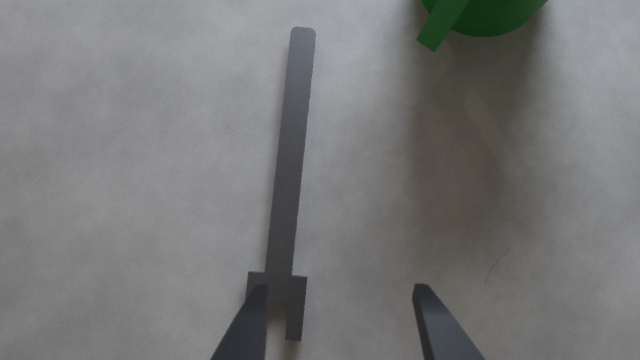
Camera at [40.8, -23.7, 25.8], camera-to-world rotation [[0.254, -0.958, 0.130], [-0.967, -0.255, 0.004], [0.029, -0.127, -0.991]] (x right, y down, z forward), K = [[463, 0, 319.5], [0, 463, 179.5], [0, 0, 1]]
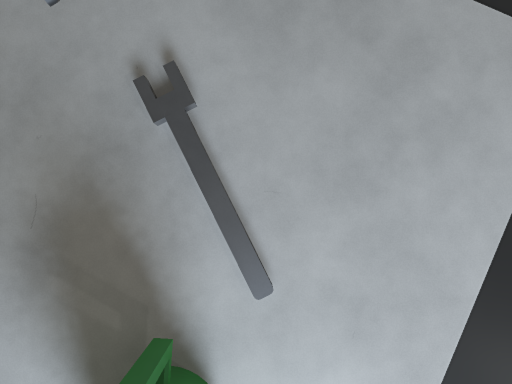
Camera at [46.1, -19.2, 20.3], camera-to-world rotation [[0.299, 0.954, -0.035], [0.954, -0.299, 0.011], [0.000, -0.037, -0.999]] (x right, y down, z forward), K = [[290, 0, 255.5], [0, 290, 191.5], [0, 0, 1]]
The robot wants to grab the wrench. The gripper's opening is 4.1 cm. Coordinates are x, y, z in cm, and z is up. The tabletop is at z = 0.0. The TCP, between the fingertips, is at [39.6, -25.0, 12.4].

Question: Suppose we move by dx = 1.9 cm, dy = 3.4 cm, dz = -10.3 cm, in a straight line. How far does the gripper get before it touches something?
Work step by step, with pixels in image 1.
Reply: Path of the gripper's tip: [341, 290] to [270, 214]
Height above the table: 12.4 cm to 2.1 cm
Nothing is in the way.
Answer: All the way

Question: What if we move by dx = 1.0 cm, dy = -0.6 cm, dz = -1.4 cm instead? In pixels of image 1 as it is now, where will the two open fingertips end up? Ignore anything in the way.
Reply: [301, 258] and [430, 258]

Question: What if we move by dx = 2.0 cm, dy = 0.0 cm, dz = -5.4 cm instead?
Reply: [293, 226] and [394, 226]
